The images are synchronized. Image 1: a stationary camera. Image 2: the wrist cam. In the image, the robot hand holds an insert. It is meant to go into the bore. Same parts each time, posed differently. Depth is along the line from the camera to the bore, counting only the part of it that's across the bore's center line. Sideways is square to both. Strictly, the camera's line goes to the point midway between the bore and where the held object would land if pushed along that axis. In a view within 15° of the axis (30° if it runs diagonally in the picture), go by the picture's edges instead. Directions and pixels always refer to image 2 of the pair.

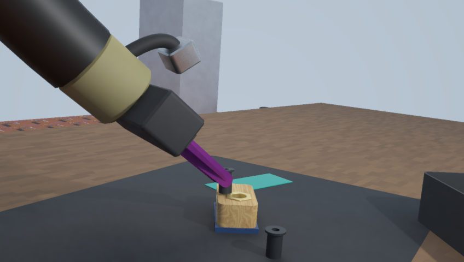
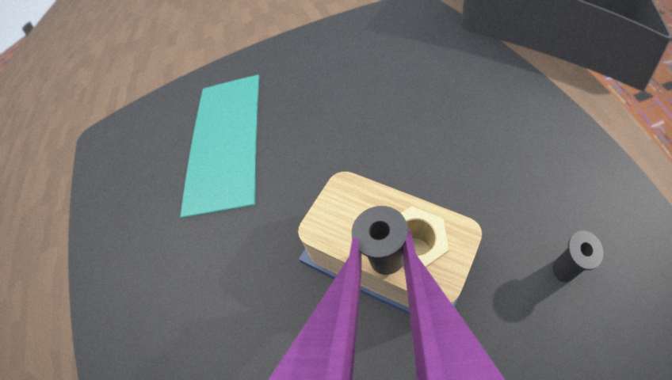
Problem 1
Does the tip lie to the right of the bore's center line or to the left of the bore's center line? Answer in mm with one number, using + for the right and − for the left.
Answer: -11

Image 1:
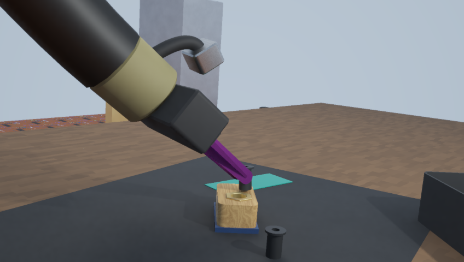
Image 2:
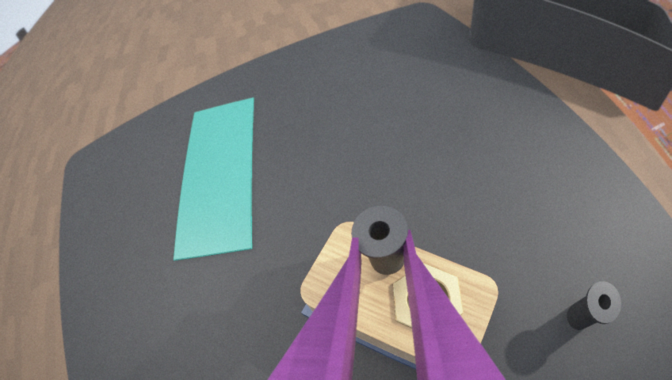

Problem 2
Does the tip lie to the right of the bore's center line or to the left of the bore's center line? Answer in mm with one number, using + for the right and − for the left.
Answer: -19

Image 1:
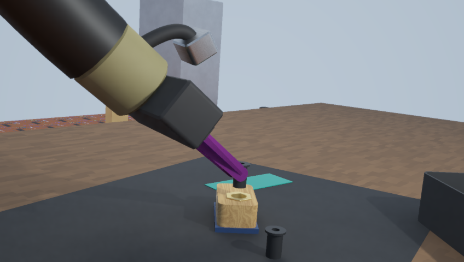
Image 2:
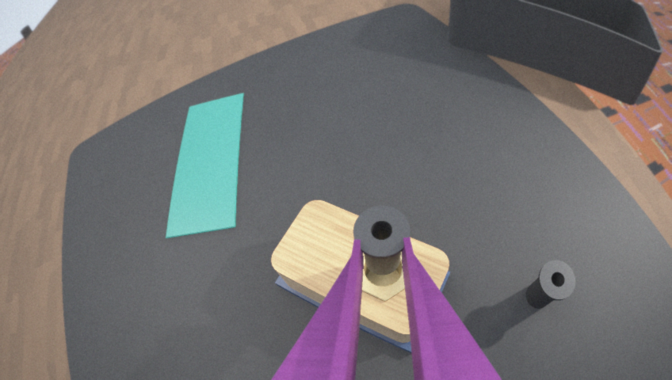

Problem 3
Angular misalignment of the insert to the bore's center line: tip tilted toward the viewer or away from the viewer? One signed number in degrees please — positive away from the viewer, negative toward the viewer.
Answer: 0

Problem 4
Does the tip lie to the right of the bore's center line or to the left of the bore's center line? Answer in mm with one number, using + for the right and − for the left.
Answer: 0

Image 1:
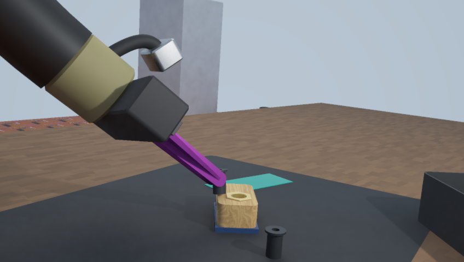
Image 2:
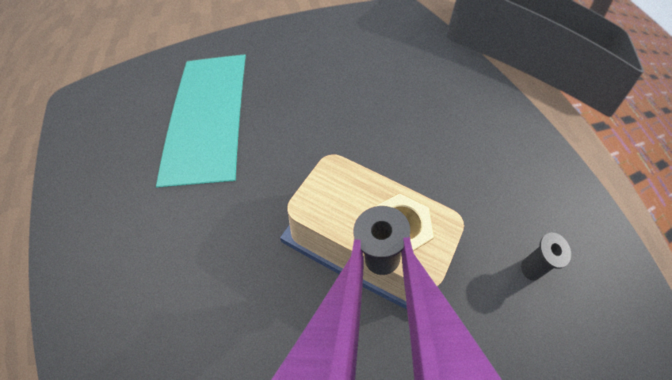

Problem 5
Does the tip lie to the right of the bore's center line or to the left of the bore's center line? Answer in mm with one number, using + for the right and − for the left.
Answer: -2

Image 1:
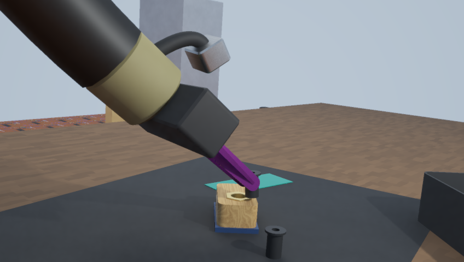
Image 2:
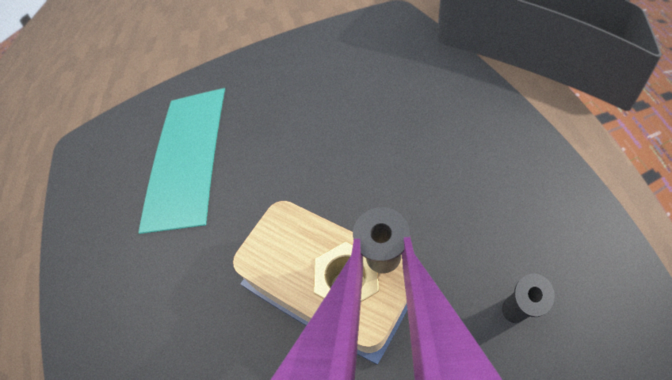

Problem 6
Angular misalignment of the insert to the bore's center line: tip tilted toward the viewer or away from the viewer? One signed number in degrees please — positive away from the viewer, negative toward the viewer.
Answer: 4

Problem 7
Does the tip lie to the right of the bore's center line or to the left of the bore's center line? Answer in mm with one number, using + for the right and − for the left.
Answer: 17
